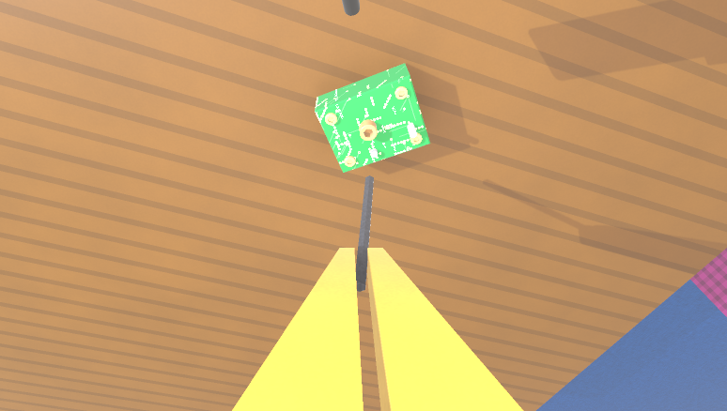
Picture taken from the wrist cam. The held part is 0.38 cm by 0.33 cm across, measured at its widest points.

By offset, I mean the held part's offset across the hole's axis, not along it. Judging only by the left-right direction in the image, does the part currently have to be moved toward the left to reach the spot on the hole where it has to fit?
No
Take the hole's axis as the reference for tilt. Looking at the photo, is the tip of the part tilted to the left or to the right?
To the right.
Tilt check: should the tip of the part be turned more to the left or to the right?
left
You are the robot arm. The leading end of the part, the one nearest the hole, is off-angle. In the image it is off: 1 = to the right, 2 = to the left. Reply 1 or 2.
1
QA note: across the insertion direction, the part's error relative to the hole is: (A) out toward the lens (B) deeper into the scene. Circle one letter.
B
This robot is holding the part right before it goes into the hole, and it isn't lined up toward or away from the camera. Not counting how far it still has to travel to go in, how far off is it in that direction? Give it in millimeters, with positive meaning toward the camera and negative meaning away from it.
-9 mm
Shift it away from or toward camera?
Toward
